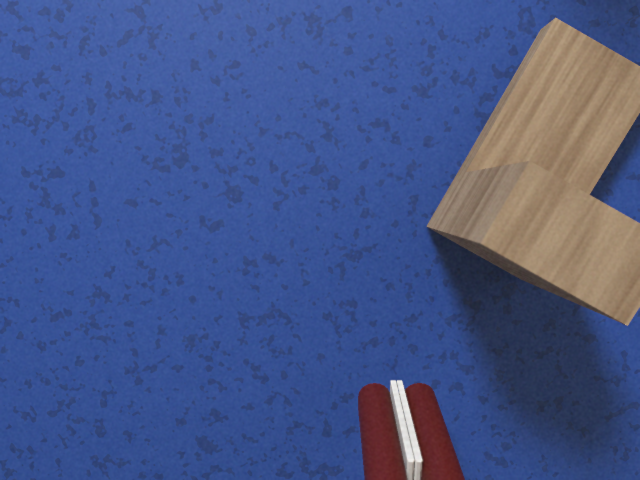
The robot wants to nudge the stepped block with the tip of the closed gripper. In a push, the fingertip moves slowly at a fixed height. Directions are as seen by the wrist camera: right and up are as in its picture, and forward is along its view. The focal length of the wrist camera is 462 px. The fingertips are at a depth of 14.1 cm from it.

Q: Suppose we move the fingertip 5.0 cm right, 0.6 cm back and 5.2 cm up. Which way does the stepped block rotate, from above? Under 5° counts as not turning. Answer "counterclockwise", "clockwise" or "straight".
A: counterclockwise
